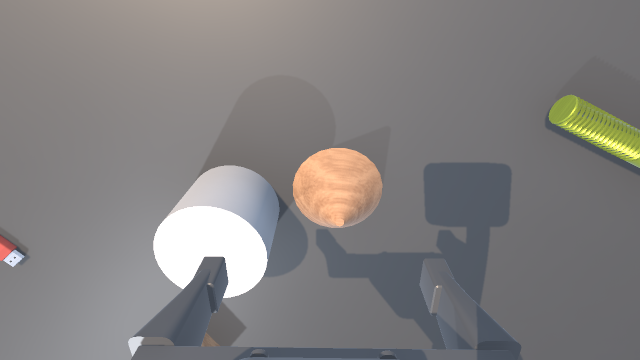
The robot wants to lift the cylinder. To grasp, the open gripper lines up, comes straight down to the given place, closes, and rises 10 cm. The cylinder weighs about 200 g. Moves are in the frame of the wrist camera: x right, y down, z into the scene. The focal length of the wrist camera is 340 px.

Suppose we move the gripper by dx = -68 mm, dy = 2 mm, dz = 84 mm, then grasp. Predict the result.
It's held firmly, and lifts cleanly.

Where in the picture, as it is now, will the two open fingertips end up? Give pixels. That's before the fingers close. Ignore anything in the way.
(159, 239) and (280, 240)

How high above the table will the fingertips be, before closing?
41 mm
